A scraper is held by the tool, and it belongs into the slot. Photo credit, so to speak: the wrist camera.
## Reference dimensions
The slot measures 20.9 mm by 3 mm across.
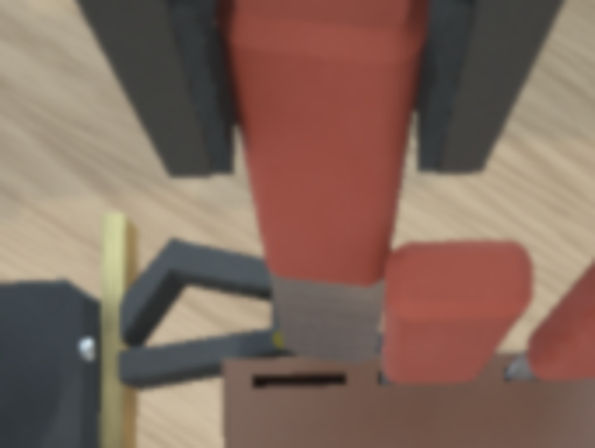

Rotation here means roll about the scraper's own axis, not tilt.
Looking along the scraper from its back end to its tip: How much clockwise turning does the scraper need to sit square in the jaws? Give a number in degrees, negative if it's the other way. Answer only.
-8
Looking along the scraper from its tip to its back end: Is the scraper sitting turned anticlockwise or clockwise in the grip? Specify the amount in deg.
8 deg anticlockwise
